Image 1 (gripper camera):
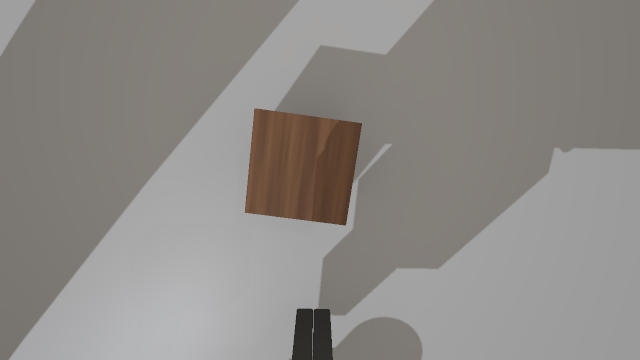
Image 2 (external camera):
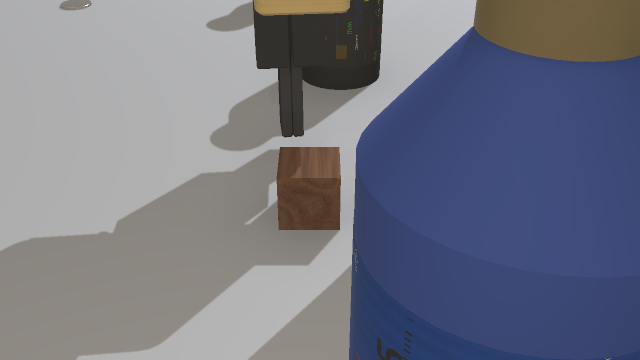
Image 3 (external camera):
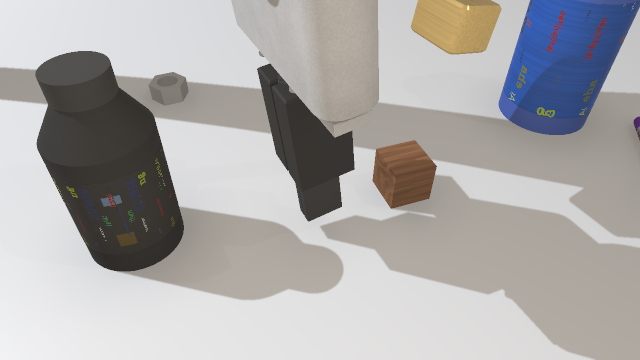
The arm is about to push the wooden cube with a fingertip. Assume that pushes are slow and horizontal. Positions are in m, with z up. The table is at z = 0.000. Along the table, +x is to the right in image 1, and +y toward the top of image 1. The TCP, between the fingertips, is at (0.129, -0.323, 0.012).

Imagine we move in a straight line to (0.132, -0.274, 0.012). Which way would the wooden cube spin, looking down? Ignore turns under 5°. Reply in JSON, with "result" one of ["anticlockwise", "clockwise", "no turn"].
{"result": "anticlockwise"}
